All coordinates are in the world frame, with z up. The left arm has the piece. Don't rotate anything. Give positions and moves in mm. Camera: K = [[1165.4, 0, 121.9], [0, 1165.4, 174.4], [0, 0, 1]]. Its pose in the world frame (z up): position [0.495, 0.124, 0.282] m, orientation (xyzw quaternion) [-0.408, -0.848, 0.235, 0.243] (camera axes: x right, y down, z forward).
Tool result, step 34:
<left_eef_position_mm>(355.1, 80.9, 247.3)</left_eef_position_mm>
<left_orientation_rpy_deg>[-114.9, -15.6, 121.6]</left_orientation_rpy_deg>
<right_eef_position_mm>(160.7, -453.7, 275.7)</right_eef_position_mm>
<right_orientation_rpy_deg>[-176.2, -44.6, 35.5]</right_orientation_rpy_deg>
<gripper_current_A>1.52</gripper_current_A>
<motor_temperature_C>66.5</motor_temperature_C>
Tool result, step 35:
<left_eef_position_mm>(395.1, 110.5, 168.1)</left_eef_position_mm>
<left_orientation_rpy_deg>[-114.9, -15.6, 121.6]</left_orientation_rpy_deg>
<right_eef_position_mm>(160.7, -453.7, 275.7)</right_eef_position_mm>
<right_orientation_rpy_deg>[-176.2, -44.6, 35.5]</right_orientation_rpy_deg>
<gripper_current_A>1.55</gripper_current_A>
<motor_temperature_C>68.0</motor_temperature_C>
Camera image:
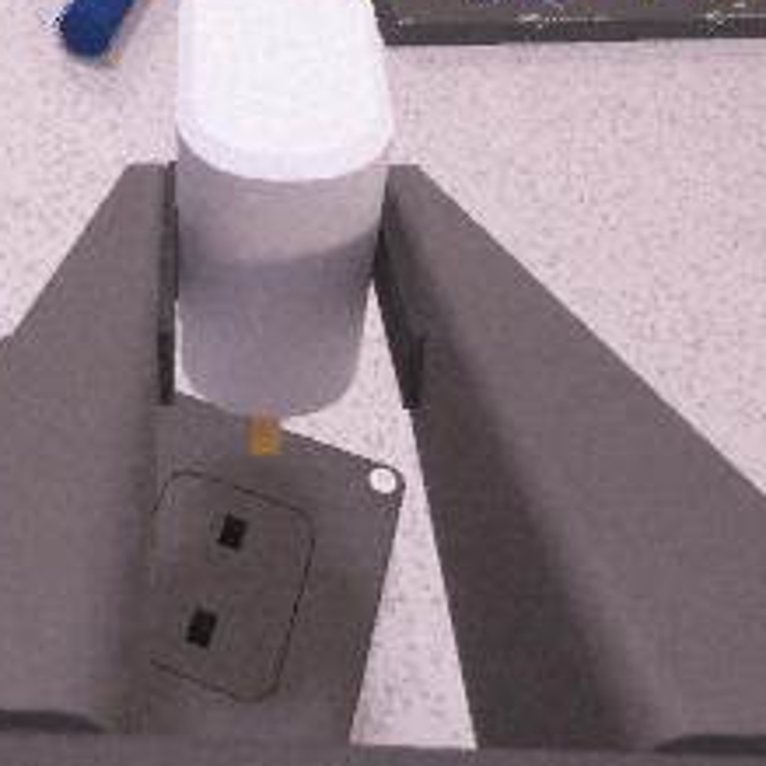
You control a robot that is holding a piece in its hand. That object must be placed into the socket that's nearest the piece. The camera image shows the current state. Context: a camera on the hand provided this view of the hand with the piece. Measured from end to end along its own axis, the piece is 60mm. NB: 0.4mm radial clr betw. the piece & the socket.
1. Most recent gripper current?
1.55 A
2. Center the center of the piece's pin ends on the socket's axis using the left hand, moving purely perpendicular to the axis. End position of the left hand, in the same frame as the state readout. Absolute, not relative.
(387.5, 111.5, 168.6)
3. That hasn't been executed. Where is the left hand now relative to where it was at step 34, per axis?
(40.0, 29.6, -79.2)
